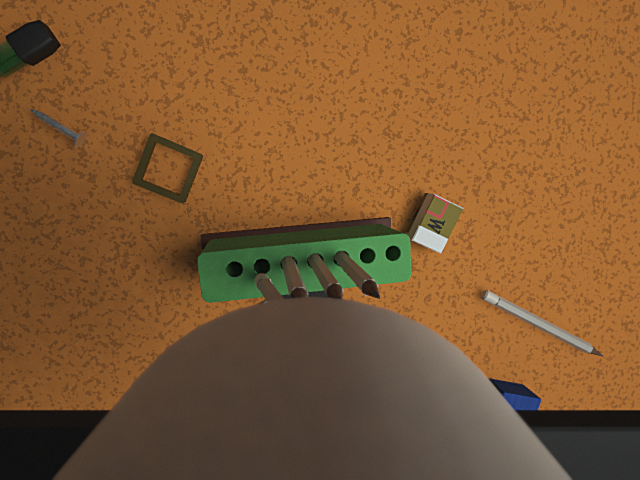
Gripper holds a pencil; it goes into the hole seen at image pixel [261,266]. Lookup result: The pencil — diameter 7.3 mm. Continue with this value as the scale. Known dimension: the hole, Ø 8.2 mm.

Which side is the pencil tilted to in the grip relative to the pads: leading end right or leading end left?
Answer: Left
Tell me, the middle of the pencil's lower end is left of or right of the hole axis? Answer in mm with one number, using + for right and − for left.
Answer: 0
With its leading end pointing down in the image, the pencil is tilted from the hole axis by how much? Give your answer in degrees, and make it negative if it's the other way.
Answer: 1
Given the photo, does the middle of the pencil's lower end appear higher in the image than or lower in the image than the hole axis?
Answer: Lower
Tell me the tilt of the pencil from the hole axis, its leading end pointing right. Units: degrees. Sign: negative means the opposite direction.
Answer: -9
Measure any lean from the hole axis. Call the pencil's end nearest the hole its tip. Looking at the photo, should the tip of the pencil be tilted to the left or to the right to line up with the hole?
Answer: To the right.
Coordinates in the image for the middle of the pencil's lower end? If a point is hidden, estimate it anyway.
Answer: (261, 280)
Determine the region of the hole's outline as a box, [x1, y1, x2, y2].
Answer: [253, 258, 270, 274]
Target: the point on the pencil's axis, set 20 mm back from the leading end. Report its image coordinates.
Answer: (268, 290)
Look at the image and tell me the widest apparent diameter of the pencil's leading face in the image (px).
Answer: 11
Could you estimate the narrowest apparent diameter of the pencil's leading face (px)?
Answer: 10
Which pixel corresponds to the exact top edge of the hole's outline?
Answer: (261, 258)
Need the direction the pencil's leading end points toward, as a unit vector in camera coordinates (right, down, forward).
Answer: [-0.28, -0.15, 0.95]
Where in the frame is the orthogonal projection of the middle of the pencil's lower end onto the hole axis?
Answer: (262, 269)
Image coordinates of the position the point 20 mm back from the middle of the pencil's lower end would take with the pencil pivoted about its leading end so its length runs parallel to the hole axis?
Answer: (261, 291)
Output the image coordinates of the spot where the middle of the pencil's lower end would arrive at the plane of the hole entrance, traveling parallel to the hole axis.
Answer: (261, 276)
